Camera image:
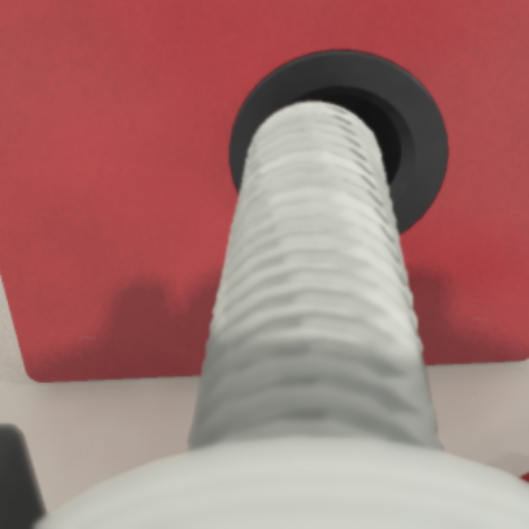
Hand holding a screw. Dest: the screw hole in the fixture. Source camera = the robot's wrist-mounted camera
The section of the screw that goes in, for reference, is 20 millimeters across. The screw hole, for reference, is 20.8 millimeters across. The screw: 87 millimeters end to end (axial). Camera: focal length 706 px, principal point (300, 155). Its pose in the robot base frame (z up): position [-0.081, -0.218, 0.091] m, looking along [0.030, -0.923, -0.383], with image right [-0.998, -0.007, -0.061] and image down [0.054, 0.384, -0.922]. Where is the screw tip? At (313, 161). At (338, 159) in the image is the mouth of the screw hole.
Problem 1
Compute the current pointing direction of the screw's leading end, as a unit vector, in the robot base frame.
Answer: [-0.01, -1.00, 0.03]

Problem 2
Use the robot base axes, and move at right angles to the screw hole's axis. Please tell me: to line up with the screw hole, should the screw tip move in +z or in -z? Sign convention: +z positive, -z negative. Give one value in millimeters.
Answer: -3.7

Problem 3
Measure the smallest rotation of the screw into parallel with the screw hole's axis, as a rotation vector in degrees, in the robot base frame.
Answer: [2, 0, 1]

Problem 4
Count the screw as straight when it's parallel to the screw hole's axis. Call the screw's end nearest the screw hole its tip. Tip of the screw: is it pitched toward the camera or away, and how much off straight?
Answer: Toward, 1.6°

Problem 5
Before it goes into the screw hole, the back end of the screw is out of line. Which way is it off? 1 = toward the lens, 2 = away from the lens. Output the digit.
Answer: 2

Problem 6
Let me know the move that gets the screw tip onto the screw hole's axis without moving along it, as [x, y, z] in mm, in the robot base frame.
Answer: [-4.0, 0.0, -3.7]

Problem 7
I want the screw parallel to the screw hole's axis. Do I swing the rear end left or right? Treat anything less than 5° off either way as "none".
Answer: none

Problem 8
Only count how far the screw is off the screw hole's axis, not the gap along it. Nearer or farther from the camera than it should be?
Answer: nearer

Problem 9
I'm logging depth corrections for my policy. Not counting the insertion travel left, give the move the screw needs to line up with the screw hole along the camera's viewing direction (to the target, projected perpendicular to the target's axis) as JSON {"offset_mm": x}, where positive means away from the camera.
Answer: {"offset_mm": 3.8}
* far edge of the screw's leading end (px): (317, 215)
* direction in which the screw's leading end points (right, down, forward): [0.01, -0.41, 0.91]
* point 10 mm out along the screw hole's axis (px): (341, 185)
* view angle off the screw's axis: 24.7°

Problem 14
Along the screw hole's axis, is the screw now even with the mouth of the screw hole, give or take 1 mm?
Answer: no
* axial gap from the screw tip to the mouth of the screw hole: 9.1 mm
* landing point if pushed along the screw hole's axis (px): (312, 139)
